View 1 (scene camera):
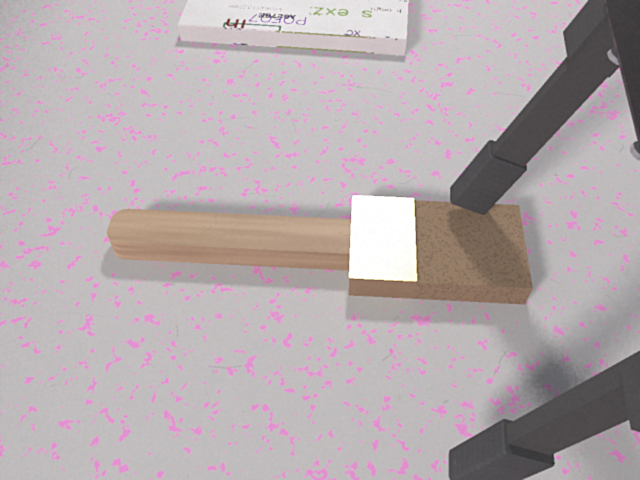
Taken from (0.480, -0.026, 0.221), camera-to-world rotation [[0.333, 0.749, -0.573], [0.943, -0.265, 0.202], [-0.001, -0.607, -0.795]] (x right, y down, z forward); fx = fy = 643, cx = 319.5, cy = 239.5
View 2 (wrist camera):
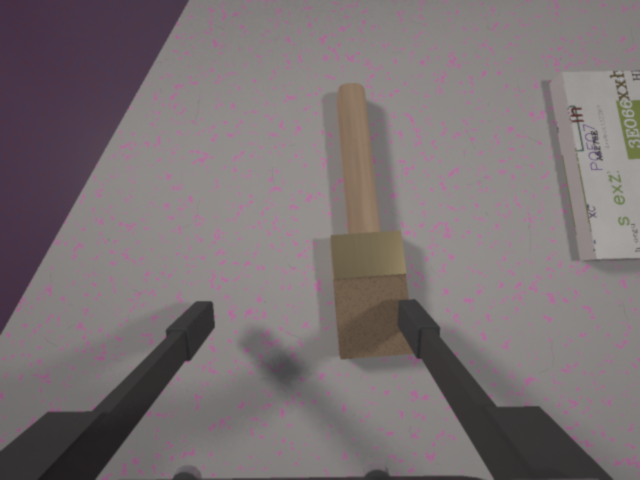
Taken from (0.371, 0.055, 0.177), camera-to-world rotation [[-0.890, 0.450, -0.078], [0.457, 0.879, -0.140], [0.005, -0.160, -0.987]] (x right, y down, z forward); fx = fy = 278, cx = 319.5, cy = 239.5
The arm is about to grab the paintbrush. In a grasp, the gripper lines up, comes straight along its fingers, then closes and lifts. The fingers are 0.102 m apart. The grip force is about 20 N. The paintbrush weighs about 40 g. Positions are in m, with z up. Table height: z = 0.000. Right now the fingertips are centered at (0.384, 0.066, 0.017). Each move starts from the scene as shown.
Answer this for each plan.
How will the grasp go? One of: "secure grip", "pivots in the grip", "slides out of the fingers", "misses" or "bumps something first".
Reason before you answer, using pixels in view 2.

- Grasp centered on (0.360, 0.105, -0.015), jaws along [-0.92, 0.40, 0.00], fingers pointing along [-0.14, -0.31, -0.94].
Open fingertips: (290, 351) and (445, 340)
Their height above the table: -0.015 m
Way in: a finger hits the table at (461, 368).
Answer: bumps something first

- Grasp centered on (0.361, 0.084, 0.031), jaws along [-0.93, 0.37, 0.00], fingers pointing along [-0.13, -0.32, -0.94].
Open fingertips: (261, 338) and (462, 318)
Their height above the table: 0.031 m
Way in: clear.
Between the pads: nothing. They close 0.018 m short of it.
Answer: misses

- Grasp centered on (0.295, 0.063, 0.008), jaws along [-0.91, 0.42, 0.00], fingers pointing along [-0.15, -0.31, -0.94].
Open fingertips: (351, 242) and (515, 236)
Their height above the table: 0.008 m
Way in: a finger hits the paintbrush at (338, 258).
Answer: bumps something first

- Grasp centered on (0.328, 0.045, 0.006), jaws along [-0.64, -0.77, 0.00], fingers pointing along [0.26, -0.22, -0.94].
Open fingertips: (355, 321) and (387, 163)
Their height above the table: 0.006 m
Way in: a finger hits the paintbrush at (370, 341).
Answer: bumps something first

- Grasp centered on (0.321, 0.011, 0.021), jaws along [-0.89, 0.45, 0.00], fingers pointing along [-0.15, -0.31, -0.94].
Open fingertips: (273, 179) and (447, 178)
Their height above the table: 0.021 m
Way in: clear.
Between the pads: nothing. They close 0.007 m short of it.
Answer: misses
